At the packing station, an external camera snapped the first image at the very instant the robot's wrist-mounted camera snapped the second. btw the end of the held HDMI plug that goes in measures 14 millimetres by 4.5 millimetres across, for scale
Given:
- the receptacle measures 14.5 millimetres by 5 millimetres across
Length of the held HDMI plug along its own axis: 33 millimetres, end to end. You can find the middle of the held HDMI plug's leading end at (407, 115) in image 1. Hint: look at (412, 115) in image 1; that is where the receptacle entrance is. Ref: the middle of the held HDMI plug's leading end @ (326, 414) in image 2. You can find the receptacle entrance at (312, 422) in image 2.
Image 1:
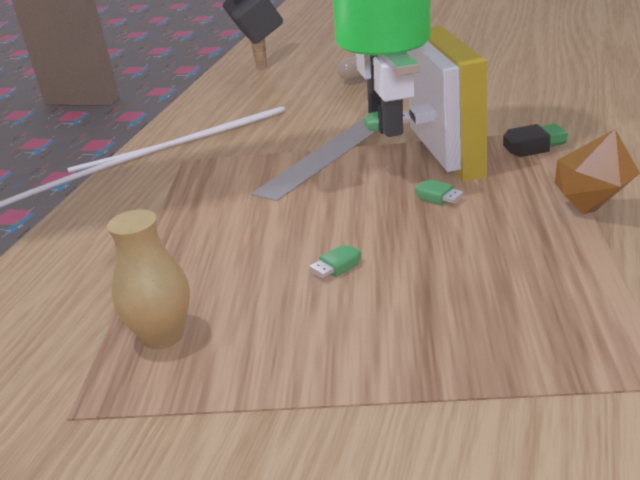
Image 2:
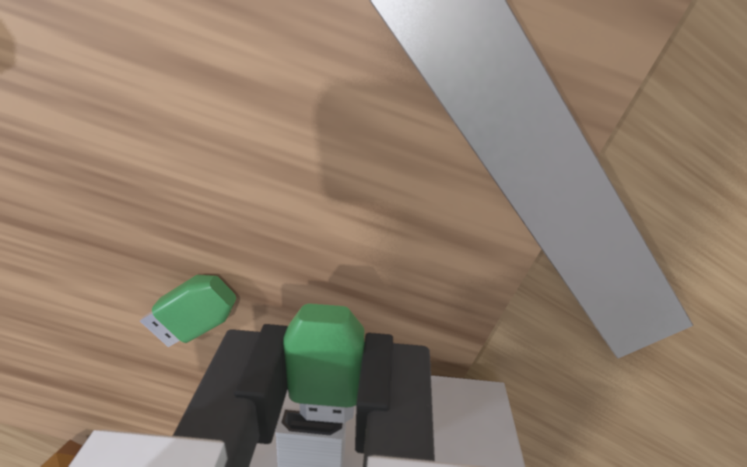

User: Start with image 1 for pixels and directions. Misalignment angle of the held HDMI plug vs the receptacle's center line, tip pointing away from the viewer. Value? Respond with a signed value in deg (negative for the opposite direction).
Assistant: 2
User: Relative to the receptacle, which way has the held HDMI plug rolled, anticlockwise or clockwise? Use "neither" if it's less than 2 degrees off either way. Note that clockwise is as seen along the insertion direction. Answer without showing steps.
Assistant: neither
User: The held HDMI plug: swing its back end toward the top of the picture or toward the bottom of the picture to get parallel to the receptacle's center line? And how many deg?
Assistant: Up, 1 degree
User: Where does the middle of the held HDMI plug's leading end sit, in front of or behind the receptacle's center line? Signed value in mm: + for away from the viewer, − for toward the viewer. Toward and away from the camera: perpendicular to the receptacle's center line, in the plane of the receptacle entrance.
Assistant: 3.8
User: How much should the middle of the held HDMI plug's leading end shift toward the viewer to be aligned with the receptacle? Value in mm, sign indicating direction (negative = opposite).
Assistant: 3.8
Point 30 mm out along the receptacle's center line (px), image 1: (374, 122)
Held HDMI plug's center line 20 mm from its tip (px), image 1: (382, 120)
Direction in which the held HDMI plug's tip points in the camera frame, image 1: [0.96, -0.22, 0.16]
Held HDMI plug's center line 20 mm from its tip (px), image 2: (325, 357)
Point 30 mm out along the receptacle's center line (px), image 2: (311, 335)
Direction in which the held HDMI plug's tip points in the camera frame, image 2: [-0.03, 0.88, 0.47]
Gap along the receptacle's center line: 2.6 mm
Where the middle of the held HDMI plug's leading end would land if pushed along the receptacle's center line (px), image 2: (326, 421)
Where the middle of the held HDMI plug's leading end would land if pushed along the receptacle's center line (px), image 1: (410, 115)
